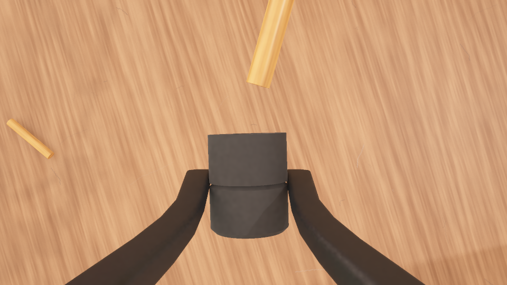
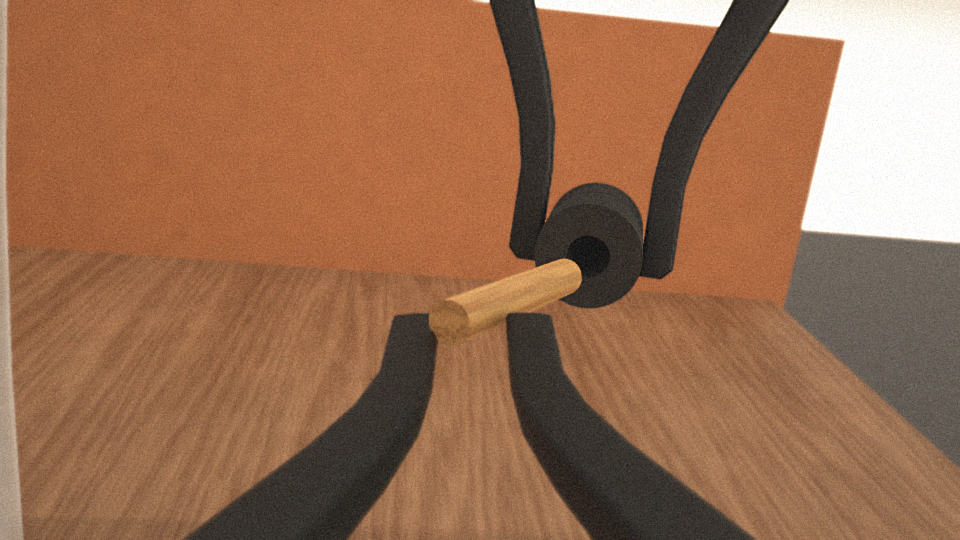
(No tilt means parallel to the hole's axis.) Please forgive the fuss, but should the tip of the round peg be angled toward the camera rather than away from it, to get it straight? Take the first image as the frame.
Yes
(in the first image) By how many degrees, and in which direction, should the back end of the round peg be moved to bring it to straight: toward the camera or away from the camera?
4.1°, away from the camera
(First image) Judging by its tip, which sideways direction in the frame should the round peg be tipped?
Right
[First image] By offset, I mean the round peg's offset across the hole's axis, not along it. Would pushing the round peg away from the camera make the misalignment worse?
Yes
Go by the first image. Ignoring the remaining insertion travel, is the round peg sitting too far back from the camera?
Yes.
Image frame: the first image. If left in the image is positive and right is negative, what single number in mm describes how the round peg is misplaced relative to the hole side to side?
-3.0 mm
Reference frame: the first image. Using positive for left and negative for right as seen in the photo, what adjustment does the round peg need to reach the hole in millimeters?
+3.0 mm
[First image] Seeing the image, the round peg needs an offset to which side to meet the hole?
The left
